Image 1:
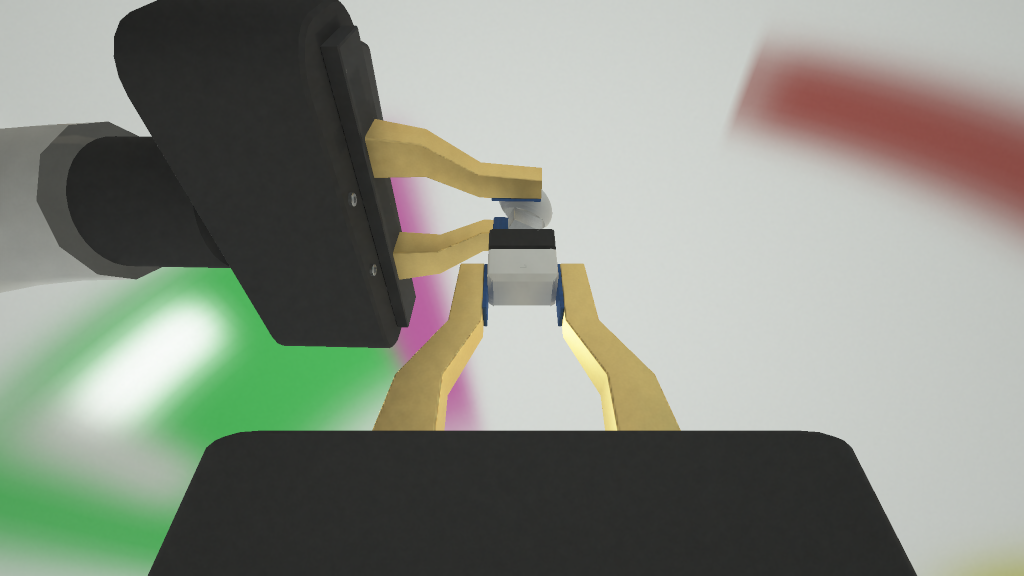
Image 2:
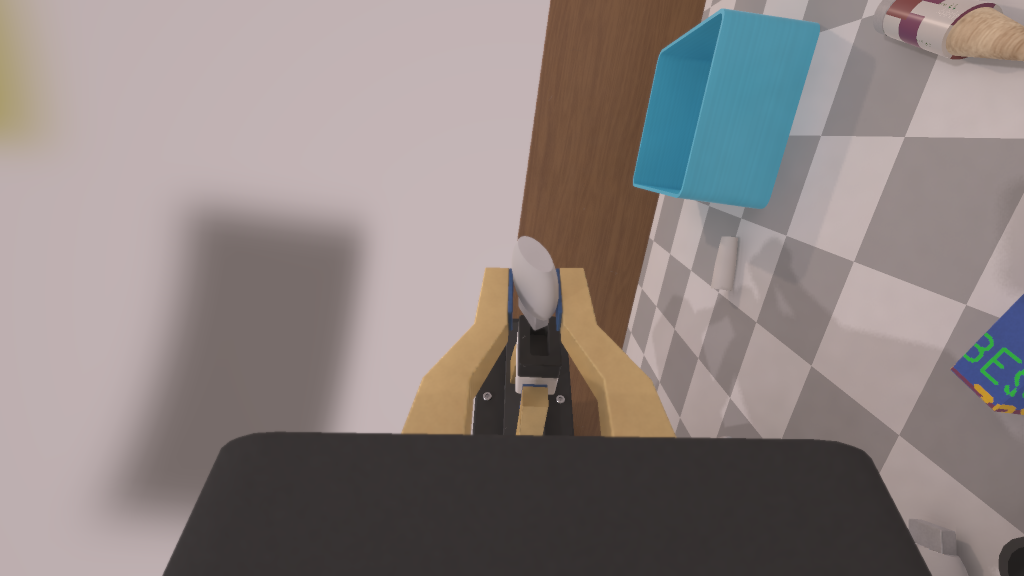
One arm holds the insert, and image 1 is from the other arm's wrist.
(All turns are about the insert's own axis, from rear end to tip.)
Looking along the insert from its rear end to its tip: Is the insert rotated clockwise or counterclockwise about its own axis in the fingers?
counterclockwise
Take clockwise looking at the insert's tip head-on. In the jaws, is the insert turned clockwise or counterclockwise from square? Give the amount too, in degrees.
clockwise, 27°
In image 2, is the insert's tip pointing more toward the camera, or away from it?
away
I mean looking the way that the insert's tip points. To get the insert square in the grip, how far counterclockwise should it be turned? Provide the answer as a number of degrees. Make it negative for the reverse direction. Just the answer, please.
-27
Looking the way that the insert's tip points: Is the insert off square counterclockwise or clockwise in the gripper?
counterclockwise
